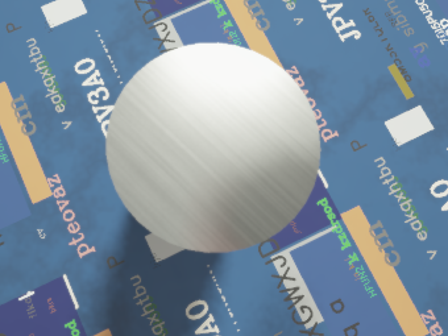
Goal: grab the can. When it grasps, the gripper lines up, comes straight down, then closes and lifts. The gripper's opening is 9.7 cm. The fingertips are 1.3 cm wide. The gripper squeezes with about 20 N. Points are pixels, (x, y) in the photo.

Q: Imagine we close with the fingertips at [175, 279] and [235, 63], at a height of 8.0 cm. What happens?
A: It's held firmly, and lifts cleanly.
